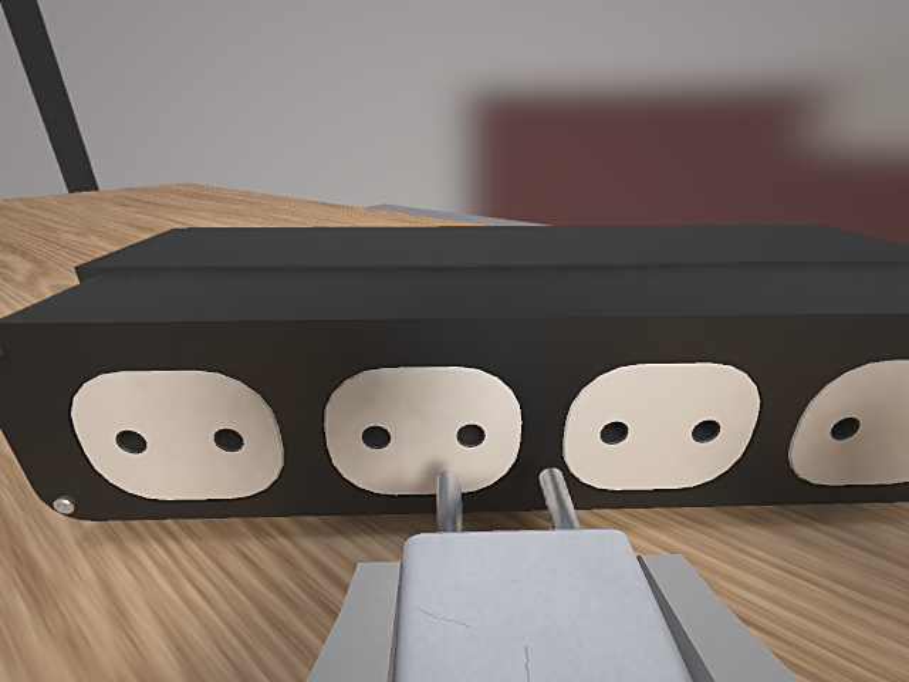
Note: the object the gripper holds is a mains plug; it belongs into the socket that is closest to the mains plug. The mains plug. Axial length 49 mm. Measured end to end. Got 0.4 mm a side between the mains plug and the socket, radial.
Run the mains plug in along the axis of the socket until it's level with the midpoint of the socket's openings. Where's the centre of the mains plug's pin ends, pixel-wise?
[494, 445]

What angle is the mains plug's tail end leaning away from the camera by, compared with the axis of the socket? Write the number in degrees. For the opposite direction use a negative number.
0.0

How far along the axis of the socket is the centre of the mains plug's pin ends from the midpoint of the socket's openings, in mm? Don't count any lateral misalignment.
8.9 mm

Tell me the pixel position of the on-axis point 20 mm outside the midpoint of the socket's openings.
[419, 514]

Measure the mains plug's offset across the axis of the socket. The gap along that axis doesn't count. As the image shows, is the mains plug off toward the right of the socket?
Yes

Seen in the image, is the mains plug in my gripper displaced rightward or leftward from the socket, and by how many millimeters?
Rightward, 14.1 mm

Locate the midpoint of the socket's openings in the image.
[423, 436]

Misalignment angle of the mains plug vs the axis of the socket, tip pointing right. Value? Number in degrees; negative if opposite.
0.0

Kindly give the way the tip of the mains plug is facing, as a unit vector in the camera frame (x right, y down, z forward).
[-0.03, -0.43, 0.90]

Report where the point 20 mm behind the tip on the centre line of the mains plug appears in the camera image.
[516, 572]

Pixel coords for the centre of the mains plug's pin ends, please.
[499, 476]

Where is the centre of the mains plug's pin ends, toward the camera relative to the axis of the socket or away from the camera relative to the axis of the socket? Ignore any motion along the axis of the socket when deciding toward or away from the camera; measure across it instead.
away

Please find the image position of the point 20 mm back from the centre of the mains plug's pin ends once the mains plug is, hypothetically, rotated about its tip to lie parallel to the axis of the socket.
[515, 572]
